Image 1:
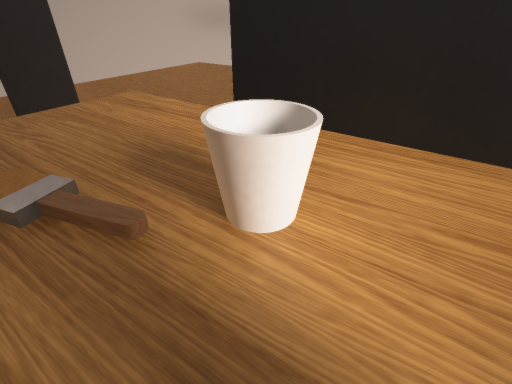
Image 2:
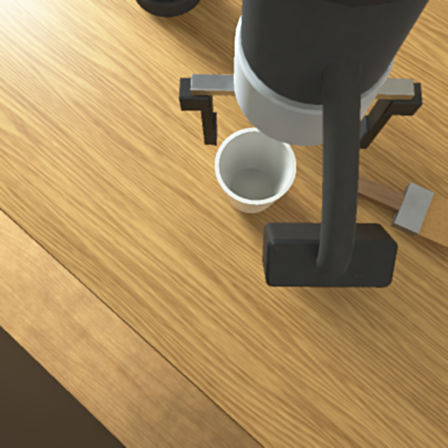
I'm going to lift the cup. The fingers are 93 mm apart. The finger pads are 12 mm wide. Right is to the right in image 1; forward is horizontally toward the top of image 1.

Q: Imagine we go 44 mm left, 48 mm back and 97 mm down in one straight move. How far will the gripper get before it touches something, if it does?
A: All the way
